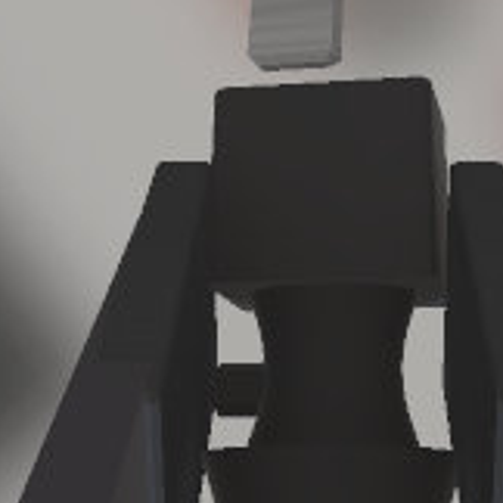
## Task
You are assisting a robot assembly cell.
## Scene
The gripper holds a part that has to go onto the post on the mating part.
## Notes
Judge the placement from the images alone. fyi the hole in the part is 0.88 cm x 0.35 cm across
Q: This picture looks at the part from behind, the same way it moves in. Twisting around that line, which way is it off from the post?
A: Clockwise.
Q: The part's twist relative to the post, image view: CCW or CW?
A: CW
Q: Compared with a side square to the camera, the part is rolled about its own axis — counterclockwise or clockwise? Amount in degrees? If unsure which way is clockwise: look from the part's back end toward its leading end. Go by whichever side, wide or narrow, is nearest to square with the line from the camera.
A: counterclockwise, 10°
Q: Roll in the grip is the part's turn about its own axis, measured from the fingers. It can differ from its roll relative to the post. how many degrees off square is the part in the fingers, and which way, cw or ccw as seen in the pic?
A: 10° ccw
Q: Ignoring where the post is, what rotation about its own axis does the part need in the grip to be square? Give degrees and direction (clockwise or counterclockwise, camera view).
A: 10° clockwise
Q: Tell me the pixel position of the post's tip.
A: (293, 66)
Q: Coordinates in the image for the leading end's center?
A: (334, 107)
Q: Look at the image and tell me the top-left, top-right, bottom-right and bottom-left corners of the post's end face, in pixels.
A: (257, 65), (325, 61), (330, 67), (262, 71)
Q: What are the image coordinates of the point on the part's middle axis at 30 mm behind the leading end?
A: (332, 445)
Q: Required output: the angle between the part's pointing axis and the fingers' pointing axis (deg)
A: 48°
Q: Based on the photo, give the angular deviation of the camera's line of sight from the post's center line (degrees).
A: 70°
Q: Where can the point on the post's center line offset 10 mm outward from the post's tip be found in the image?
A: (287, 167)
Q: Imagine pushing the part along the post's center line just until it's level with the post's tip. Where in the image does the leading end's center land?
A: (335, 71)
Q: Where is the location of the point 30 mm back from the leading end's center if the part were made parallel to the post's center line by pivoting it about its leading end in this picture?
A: (319, 445)
